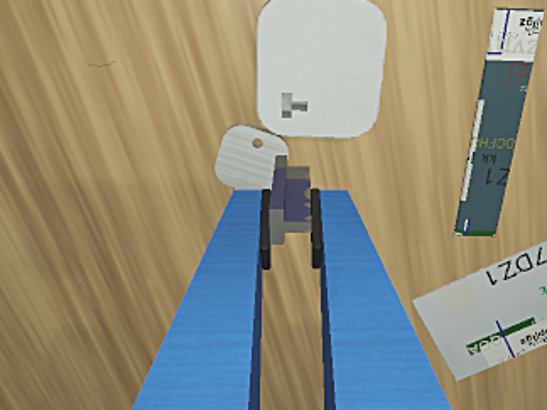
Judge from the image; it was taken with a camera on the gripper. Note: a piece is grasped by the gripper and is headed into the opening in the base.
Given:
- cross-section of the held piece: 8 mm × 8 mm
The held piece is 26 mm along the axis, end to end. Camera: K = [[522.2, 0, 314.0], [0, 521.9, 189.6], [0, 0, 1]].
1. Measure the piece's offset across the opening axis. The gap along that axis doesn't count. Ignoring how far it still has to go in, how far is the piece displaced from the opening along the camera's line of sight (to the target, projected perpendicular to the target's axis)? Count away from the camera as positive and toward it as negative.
-1.3 mm
